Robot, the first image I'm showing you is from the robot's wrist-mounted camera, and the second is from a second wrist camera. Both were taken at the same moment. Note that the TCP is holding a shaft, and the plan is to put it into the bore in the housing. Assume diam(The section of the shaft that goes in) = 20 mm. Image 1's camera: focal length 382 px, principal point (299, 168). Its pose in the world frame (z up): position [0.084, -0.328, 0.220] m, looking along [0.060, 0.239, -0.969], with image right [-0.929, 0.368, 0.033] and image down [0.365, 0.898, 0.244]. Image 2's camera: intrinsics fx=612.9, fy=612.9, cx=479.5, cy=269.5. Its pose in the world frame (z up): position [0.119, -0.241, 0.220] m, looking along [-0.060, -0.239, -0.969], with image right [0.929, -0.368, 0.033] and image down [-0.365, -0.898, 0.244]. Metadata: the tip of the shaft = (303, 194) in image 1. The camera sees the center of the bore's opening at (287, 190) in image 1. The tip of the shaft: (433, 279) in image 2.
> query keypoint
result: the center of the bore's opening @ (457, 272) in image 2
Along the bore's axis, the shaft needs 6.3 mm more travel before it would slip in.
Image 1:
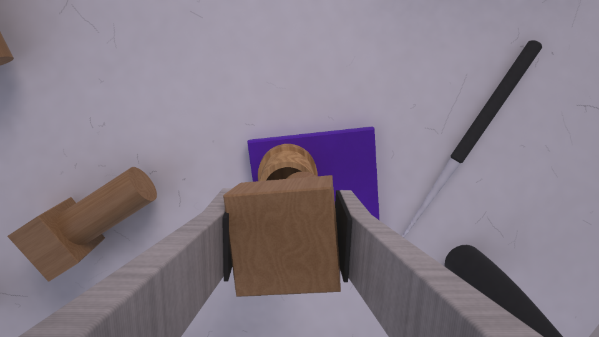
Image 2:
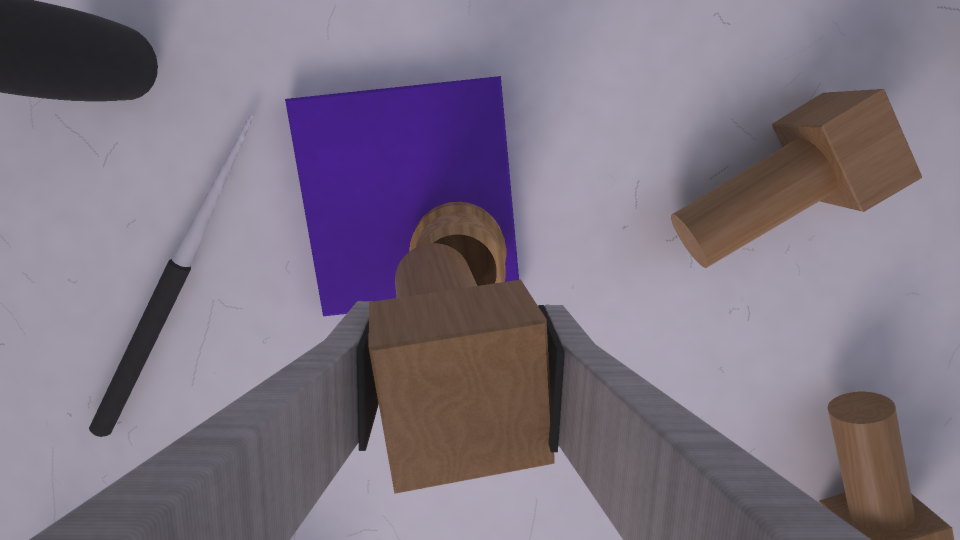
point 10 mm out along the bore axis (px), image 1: (287, 197)
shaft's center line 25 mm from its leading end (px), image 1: (296, 208)
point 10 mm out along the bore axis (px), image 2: (457, 282)
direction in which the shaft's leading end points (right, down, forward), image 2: [-0.17, -0.34, 0.93]
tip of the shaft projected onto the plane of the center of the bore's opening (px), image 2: (434, 273)
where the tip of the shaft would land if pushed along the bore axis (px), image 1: (302, 190)
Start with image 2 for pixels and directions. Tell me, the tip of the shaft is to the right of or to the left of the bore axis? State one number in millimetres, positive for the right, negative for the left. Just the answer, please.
-6.5
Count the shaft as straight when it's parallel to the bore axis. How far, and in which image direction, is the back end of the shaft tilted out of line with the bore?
7.6° to the right
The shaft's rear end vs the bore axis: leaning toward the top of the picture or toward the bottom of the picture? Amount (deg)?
5.8 degrees down
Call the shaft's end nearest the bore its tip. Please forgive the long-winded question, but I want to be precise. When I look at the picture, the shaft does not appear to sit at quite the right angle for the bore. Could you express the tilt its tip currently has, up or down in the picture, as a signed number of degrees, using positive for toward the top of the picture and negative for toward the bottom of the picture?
+5.8°
